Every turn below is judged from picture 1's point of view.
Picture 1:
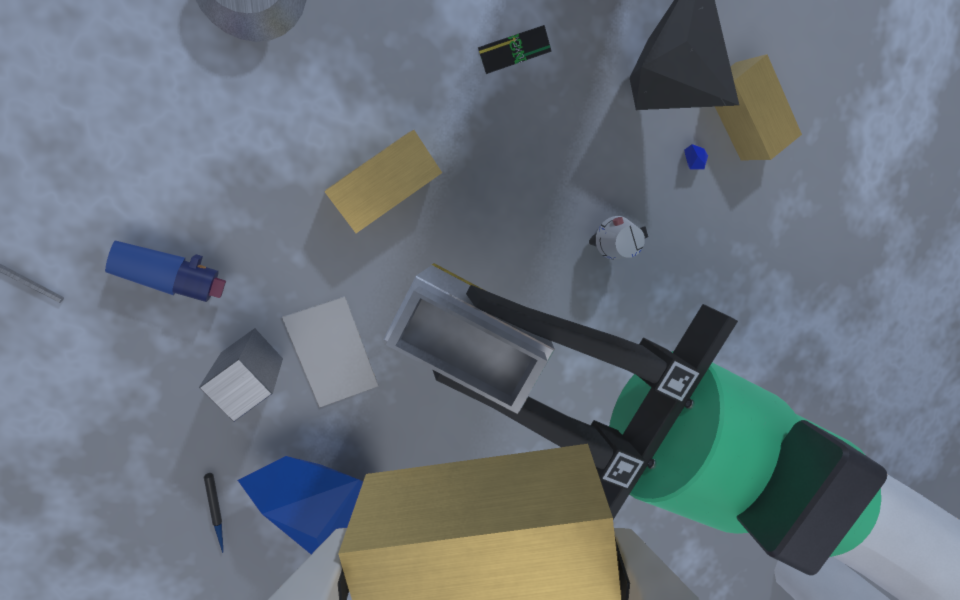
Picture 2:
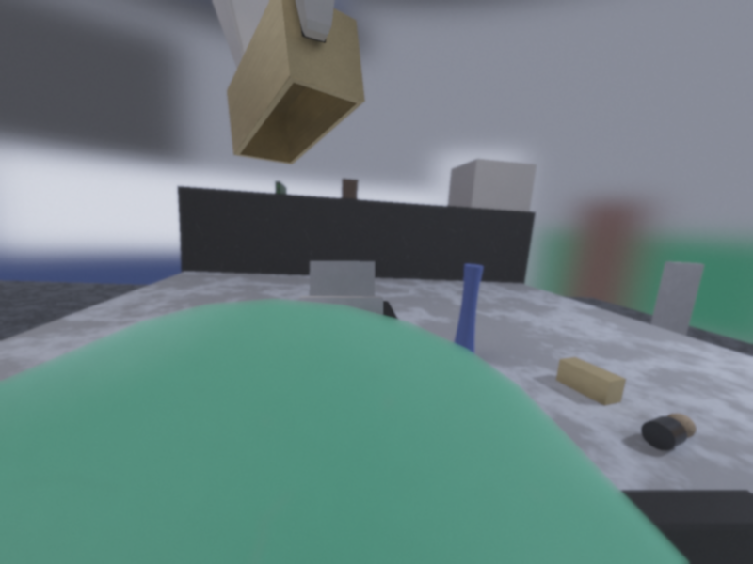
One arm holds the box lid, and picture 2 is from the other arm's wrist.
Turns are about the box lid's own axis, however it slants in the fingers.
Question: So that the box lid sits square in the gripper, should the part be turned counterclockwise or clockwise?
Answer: Clockwise
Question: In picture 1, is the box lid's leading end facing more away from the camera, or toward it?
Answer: Away
